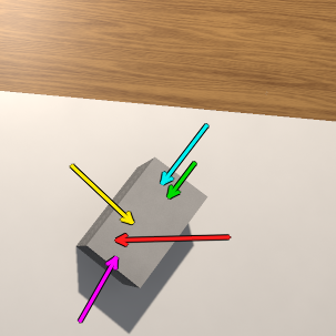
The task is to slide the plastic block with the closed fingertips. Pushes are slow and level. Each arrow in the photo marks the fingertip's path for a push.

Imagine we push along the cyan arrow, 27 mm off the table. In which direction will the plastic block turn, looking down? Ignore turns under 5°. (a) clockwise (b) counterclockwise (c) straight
c
